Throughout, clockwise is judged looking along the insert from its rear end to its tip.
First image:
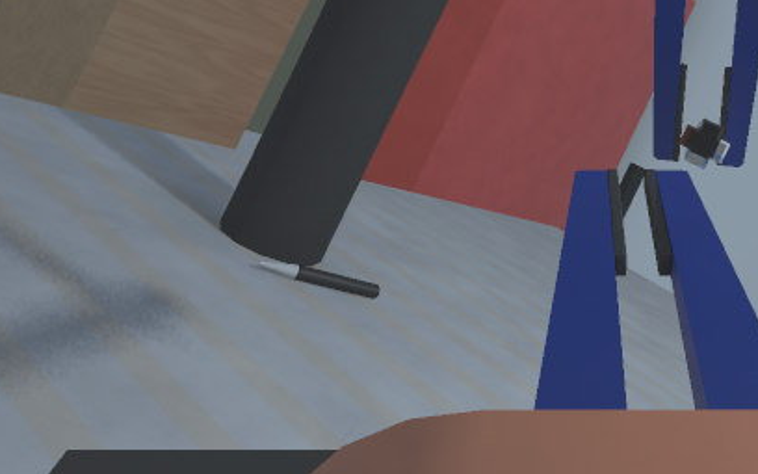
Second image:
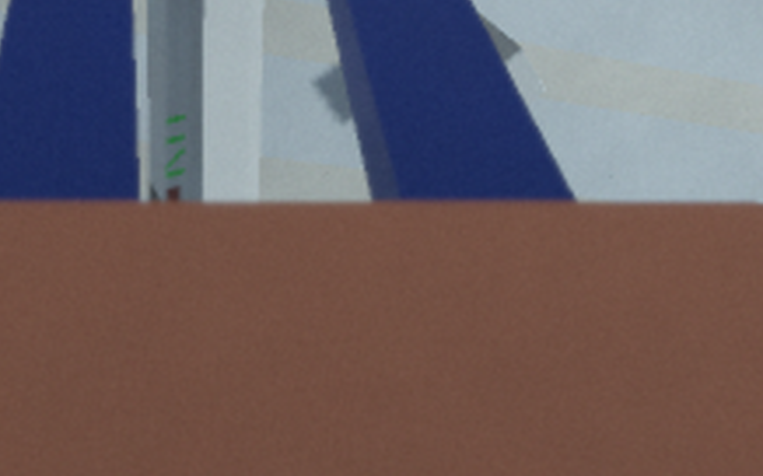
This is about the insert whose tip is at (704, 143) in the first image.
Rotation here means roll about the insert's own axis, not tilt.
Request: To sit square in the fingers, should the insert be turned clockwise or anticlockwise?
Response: Clockwise
